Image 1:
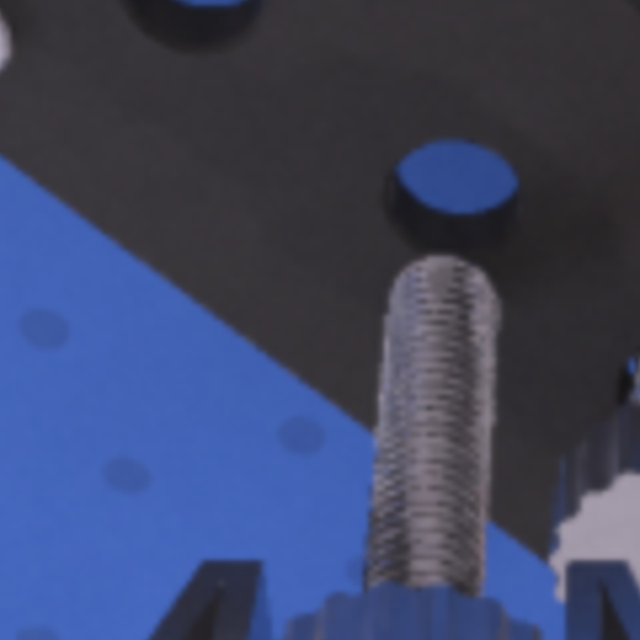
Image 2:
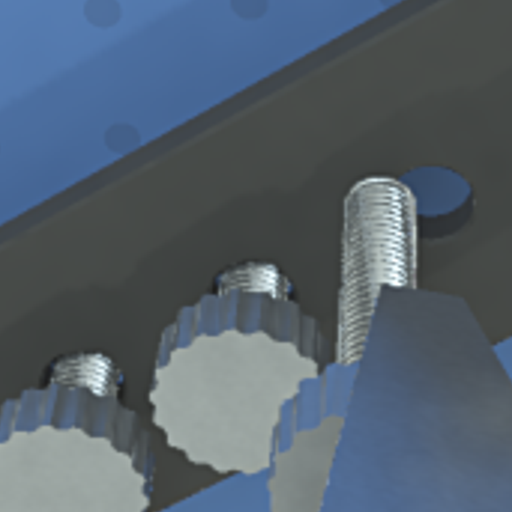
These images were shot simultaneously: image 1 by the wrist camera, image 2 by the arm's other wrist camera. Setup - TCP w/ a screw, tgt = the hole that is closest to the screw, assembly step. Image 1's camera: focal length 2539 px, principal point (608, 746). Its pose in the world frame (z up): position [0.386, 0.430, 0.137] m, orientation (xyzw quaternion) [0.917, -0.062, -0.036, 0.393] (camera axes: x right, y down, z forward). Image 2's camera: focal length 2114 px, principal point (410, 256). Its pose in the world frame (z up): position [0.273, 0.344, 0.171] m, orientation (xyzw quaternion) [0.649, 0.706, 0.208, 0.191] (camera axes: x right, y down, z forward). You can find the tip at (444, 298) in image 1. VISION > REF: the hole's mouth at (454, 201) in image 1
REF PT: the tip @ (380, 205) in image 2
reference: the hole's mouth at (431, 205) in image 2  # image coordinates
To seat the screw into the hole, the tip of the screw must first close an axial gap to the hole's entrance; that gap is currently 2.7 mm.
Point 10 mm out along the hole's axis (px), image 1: (443, 314)
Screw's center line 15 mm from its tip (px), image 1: (430, 478)
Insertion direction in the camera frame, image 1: [0.02, -0.72, 0.69]
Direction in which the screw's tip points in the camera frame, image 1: [0.00, -0.72, 0.69]
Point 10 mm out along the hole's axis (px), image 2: (432, 270)
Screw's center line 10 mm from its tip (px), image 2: (379, 274)
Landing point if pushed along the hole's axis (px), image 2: (380, 188)
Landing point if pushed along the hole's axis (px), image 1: (447, 269)
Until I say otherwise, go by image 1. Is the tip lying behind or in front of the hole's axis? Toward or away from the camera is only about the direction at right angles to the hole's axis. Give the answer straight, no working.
Behind
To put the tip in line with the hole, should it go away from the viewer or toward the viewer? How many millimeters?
Toward, 4.5 mm
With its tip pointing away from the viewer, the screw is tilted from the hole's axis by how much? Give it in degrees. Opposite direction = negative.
+0.3
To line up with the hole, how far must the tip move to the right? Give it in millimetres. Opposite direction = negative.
0.0
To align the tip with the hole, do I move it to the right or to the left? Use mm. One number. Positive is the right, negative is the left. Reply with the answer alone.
0.0
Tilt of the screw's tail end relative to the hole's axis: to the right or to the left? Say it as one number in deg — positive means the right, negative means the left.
+1.0
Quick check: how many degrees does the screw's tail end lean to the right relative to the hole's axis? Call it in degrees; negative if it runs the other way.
+1.0
